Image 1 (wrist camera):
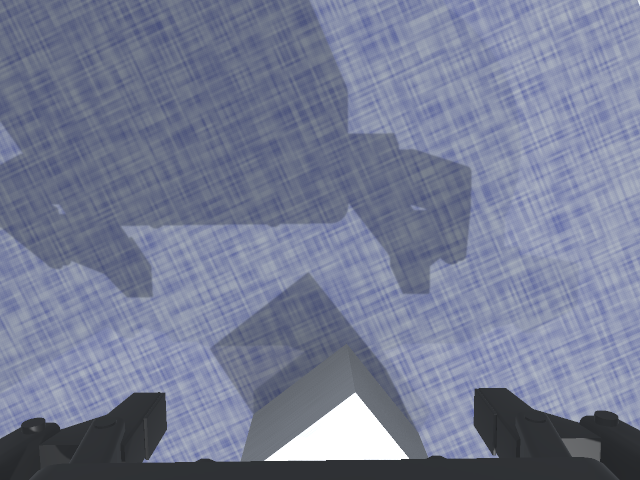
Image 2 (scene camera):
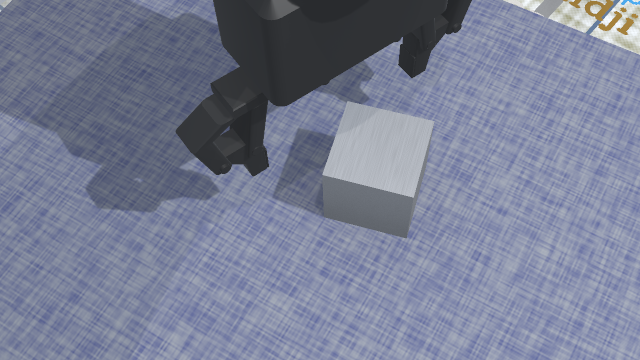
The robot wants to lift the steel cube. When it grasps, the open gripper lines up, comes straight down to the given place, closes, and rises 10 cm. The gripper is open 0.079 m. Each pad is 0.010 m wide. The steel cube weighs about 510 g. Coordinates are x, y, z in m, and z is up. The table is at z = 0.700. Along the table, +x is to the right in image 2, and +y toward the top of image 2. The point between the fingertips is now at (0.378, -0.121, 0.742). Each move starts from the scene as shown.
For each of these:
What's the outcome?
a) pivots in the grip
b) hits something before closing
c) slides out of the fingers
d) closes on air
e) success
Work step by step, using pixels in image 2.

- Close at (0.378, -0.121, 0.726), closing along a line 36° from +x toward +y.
Open fingertips: (266, 177) and (402, 92)
Their height above the table: 0.026 m
Way in: clear.
The fingers overlap it by 0.014 m from their tips.
They meet a corner or a slope.
That's too steep for friction to hold.
Answer: c

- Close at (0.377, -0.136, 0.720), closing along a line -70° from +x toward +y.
Open fingertips: (306, 102) and (367, 240)
Their height above the table: 0.020 m
Way in: clear.
The fingers overlap it by 0.020 m from their tips.
They meet a corner or a slope.
That's too steep for friction to hold.
Answer: c
